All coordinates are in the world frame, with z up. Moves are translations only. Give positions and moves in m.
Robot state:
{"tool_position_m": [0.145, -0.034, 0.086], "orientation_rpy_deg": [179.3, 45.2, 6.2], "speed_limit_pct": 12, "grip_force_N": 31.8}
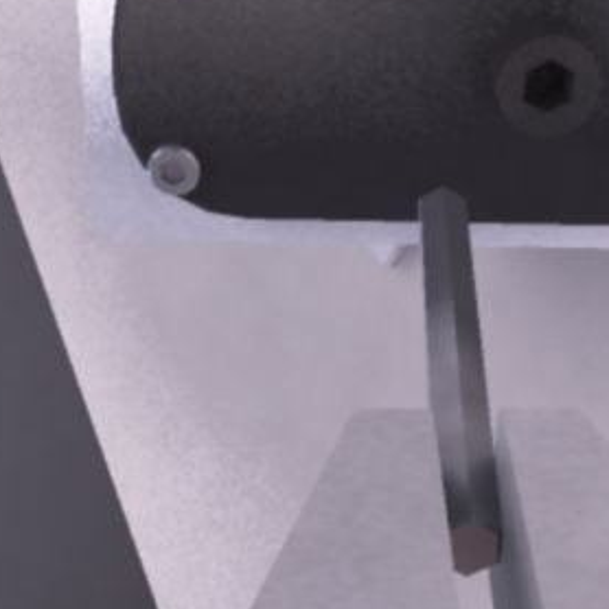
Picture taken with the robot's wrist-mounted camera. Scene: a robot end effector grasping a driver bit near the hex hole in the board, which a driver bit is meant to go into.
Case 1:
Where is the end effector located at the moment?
[0.145, -0.034, 0.086]
